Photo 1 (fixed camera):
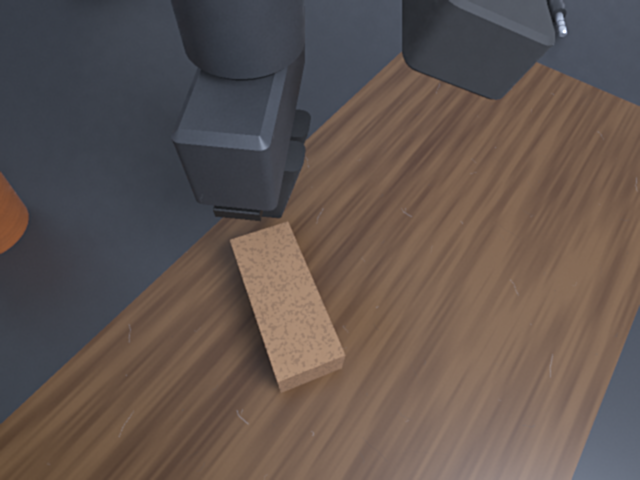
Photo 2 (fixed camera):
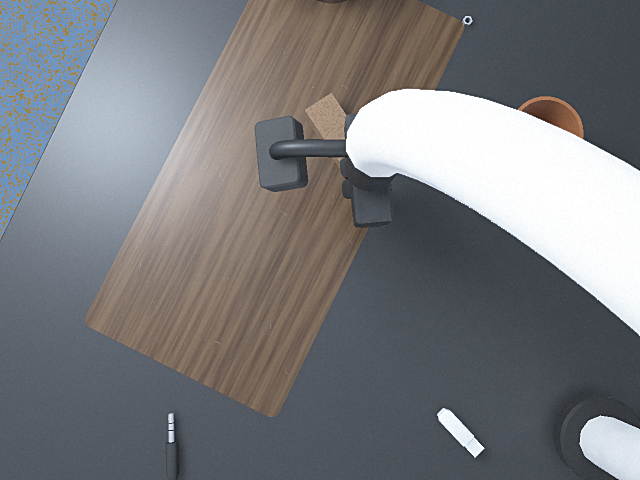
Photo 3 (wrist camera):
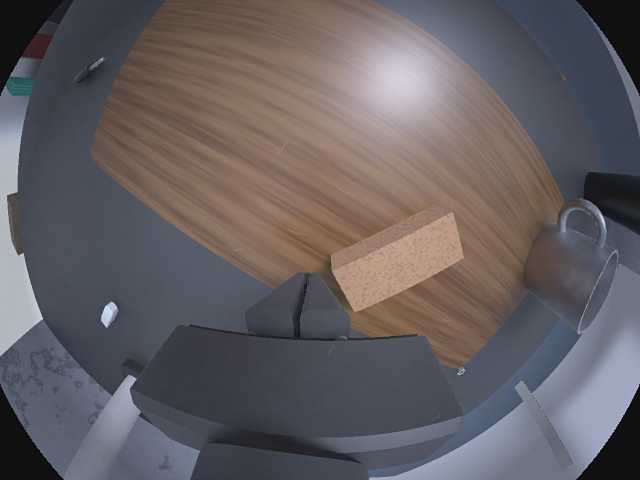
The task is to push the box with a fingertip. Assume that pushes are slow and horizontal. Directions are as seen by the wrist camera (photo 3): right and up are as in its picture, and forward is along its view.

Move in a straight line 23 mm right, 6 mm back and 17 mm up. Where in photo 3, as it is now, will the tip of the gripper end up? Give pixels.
[344, 259]

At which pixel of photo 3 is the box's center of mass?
[398, 257]

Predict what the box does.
It slides, and turns clockwise by about 15° (seen from above).

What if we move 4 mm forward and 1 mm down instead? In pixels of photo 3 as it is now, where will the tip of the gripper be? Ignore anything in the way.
[308, 283]

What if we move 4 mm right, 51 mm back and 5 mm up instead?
[312, 294]
